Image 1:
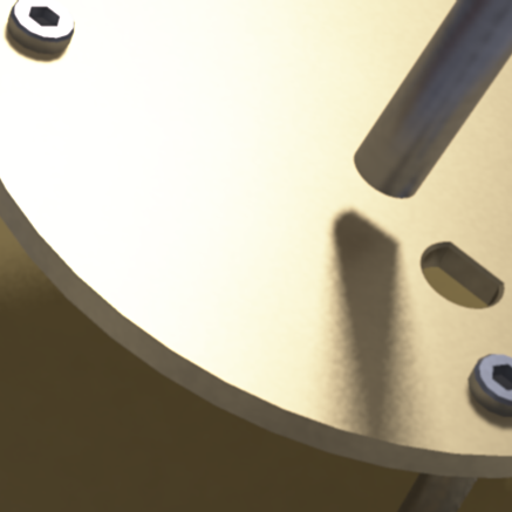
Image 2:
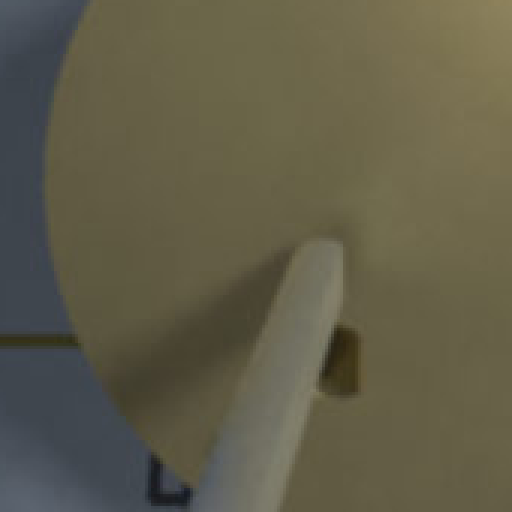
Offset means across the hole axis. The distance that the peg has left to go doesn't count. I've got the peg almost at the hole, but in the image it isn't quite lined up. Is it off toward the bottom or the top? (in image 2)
top

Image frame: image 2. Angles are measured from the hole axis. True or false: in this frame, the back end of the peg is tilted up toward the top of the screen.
False

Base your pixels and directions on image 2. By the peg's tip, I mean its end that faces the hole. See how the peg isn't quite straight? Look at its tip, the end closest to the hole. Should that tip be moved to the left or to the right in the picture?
Right

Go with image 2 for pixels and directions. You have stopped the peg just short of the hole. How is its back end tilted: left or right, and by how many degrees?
Right, 8°

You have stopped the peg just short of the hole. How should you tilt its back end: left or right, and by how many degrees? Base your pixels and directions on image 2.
Left, 8°
